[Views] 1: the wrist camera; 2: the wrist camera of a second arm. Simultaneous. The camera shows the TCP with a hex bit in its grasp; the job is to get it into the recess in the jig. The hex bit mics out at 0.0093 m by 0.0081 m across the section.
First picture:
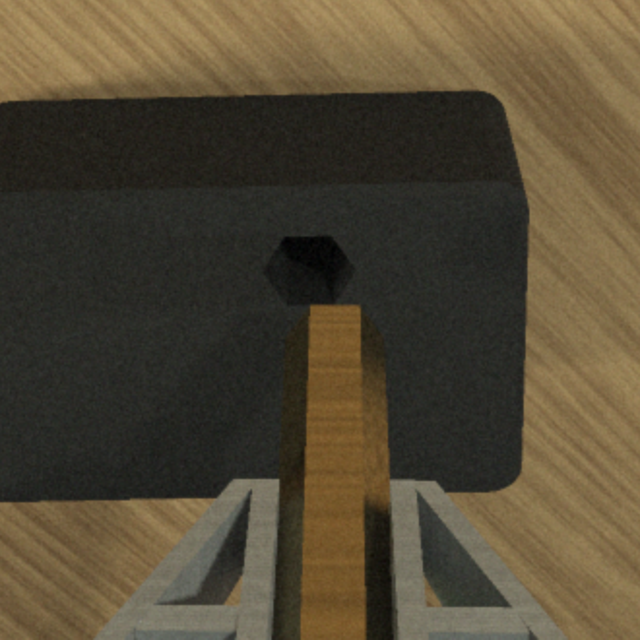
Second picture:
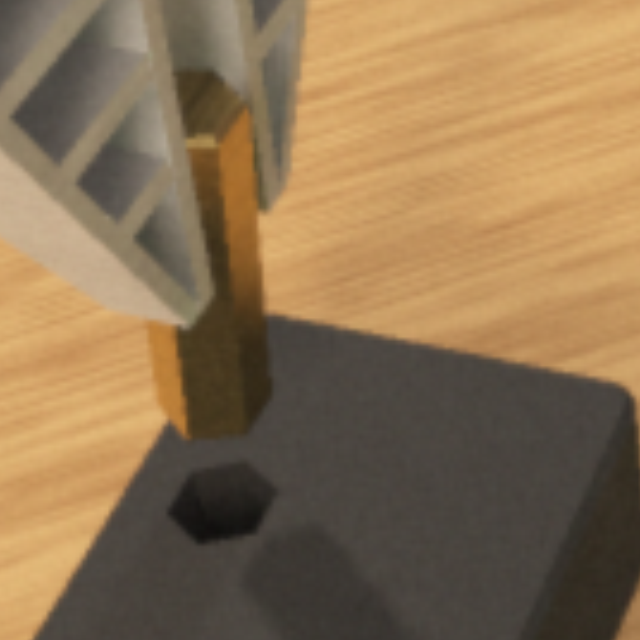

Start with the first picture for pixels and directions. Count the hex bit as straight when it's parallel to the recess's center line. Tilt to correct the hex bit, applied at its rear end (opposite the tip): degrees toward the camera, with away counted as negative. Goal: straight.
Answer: 8°

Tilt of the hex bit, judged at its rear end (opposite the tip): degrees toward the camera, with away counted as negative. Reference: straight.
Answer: -8°

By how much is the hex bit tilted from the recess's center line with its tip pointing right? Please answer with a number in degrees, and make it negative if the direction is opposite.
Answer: 0

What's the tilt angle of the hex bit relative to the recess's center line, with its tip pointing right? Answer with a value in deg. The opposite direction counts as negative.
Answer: 0

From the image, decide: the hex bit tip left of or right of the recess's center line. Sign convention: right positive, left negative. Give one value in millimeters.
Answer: 2.7

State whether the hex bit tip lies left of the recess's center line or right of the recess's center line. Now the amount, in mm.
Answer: right, 2.7 mm

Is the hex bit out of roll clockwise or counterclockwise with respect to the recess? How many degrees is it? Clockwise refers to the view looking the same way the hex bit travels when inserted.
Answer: clockwise, 2°

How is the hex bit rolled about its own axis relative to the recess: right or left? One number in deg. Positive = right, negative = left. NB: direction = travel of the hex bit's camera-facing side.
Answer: 2
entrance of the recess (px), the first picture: [309, 271]
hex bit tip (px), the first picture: [334, 332]
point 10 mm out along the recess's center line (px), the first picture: [306, 335]
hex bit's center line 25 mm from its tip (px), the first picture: [333, 582]
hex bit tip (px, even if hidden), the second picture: [215, 404]
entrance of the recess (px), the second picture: [222, 502]
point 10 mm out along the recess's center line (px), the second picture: [197, 422]
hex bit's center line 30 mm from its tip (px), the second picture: [185, 138]
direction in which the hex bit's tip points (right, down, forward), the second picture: [-0.05, 0.63, 0.78]
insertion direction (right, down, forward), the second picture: [0.09, 0.66, 0.74]
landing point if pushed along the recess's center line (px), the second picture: [238, 479]
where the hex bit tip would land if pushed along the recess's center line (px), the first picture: [335, 272]

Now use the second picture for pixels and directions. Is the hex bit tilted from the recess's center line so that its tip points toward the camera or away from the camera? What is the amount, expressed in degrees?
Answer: away, 5°

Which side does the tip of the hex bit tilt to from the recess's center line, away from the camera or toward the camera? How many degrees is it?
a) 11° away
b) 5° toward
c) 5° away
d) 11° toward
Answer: c
